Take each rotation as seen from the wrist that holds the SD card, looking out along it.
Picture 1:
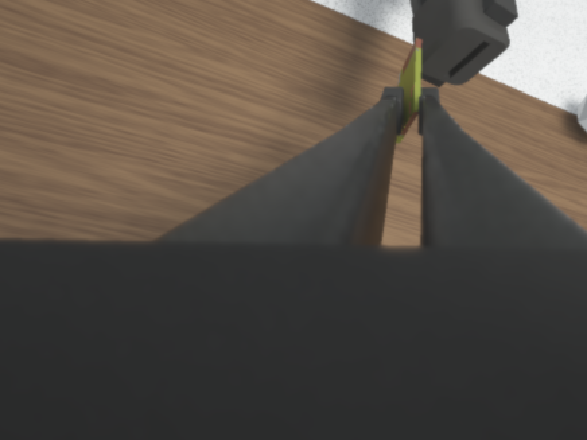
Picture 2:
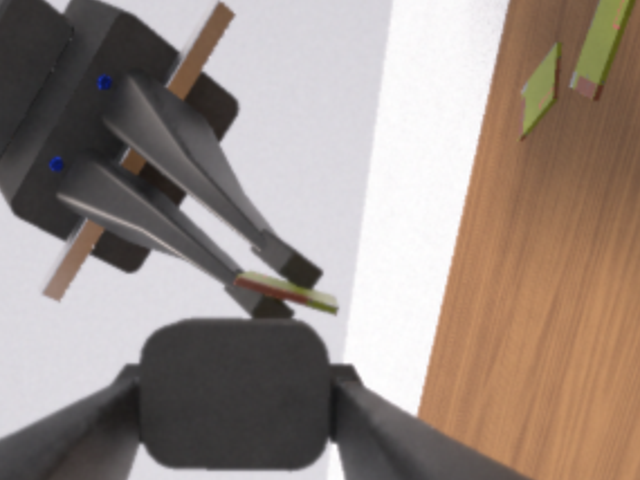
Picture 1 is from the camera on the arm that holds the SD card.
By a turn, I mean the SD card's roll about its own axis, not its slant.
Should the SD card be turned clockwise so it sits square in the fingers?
no
